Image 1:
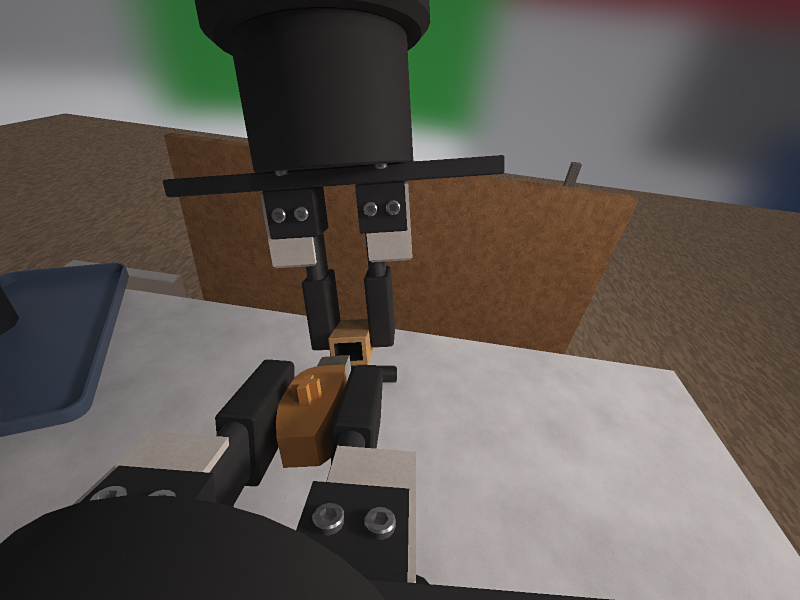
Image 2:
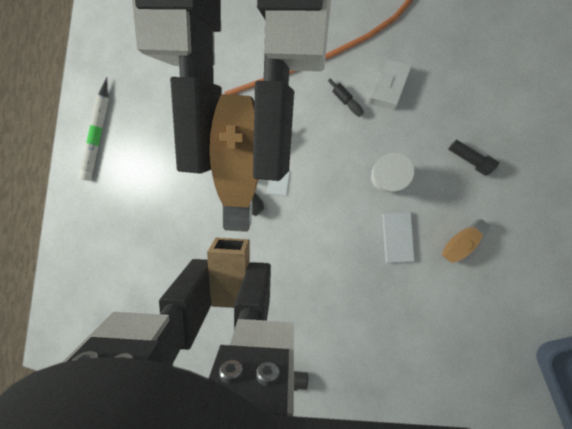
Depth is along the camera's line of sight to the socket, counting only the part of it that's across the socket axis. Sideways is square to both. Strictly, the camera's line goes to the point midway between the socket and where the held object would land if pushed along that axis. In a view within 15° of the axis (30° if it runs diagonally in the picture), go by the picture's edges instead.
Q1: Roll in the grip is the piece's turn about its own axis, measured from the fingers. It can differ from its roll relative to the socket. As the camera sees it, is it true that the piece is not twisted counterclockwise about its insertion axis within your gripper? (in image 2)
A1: No

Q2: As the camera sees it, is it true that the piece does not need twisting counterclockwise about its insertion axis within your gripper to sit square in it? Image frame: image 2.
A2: Yes

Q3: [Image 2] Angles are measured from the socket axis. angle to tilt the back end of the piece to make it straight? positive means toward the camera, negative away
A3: +5°

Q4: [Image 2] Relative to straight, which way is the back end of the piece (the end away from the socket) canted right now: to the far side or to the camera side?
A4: Far side

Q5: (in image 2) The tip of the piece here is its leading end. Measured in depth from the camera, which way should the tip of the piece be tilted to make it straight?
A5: Away from the camera

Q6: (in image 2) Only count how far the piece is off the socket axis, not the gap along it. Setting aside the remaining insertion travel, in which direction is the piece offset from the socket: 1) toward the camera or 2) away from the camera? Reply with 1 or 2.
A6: 2

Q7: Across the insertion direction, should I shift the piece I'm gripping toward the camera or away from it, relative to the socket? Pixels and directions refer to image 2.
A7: I should shift it toward the camera.

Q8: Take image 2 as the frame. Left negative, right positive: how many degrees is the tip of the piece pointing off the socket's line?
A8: -2°

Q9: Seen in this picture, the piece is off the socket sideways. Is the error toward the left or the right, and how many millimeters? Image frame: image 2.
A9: Toward the right, 3.5 mm

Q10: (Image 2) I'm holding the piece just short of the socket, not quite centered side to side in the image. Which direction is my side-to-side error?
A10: Rightward.
